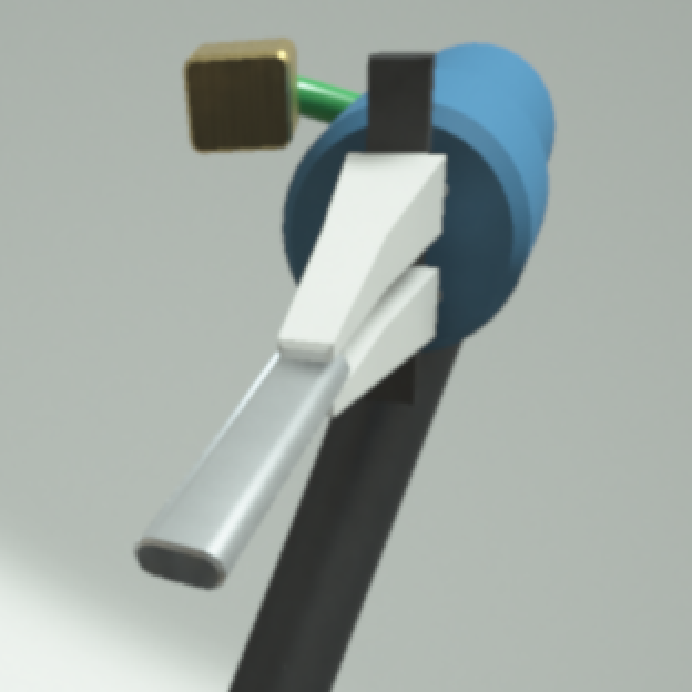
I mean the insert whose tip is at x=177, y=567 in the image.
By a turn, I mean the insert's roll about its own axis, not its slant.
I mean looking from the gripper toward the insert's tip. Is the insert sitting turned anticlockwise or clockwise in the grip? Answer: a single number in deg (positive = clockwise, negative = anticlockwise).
-6
